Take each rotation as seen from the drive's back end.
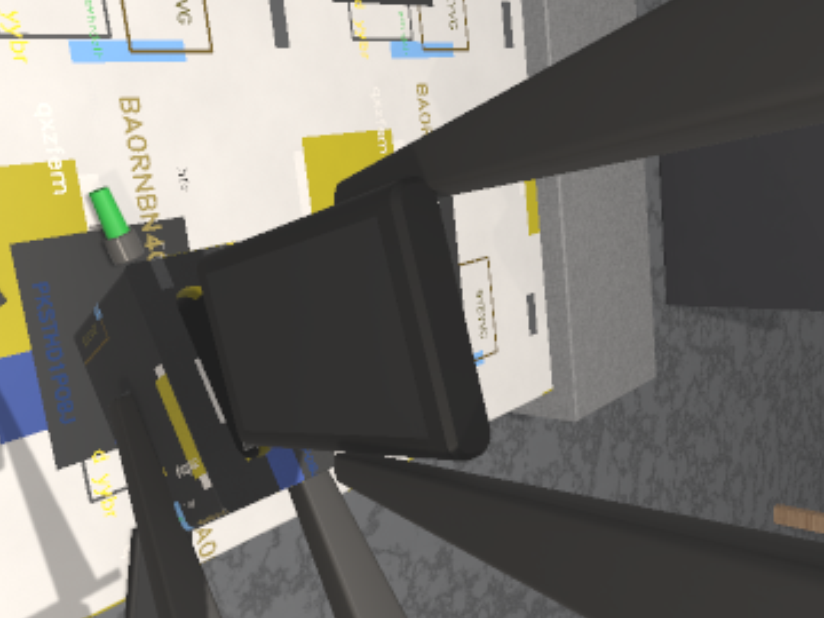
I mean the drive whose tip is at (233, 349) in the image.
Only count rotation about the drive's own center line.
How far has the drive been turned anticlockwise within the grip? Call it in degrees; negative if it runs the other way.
13
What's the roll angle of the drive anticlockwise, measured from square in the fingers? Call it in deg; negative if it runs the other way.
13
